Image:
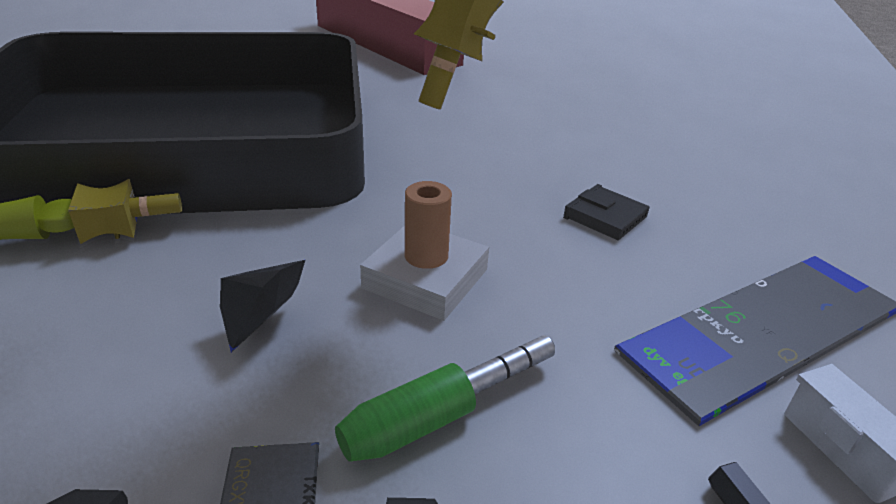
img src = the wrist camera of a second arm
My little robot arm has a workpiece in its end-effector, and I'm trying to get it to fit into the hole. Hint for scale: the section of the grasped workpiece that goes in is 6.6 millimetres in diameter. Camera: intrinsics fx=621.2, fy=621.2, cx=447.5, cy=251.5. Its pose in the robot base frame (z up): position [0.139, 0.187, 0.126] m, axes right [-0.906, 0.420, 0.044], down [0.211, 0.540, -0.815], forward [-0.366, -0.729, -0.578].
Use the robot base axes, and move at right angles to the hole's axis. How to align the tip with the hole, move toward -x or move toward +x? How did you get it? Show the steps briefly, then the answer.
Move to the right ≈ 0.4 mm, along [-0.91, 0.41, 0.00]
Move further from the camera ≈ 2.3 mm, along [-0.41, -0.91, 0.00]
x: 0.4 × -0.91 + 2.3 × -0.41 = -1.3 mm
So: -x
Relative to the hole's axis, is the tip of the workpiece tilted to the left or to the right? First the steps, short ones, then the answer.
Tip at (429, 105)
20 mm back along its center line: (455, 31)
If it were straight, that would be at (431, 29)
The difference has a component of 23.9 px to the right
At about 3.9 px/mm, that's 23.9 / 3.9 = 6.1 mm
Its back end leans asin(6.1 / 20) = 18° that way, so its tip points to the left
So: Left
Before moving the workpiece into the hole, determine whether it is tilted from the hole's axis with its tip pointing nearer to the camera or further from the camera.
Nearer
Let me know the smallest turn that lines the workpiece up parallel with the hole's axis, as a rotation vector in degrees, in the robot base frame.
[-9, 24, 0]
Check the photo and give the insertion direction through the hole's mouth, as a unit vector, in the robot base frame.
[0.00, 0.00, -1.00]
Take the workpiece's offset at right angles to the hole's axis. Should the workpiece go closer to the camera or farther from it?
Farther
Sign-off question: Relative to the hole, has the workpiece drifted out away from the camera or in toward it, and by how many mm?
In toward the camera, 2.3 mm
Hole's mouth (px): (428, 191)
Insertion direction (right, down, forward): [-0.04, 0.81, 0.58]
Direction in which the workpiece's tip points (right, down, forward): [-0.34, 0.90, 0.27]
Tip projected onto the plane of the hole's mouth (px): (426, 195)
